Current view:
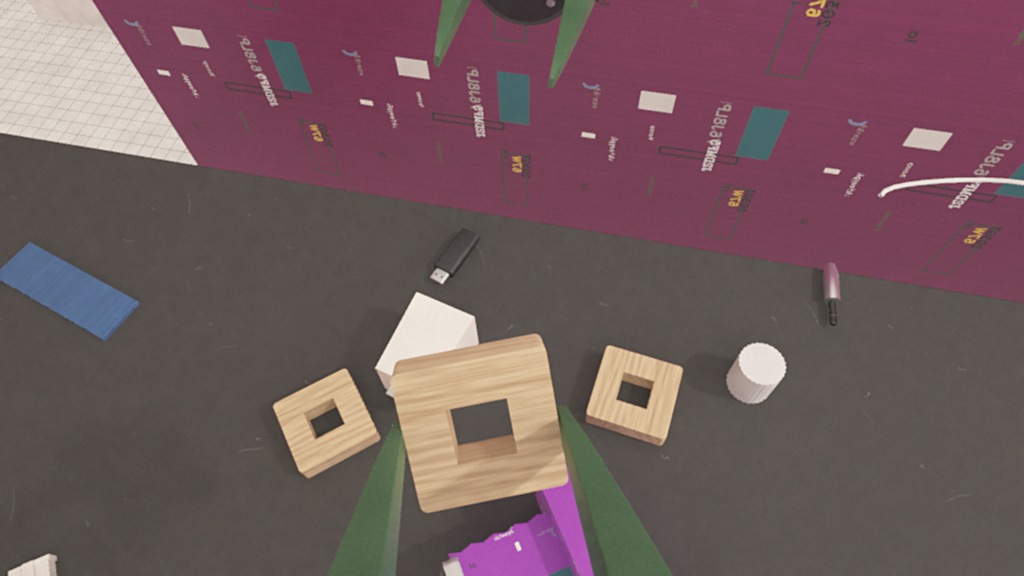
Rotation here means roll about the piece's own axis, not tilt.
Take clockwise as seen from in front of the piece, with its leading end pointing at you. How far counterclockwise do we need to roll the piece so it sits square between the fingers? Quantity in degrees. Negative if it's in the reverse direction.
7
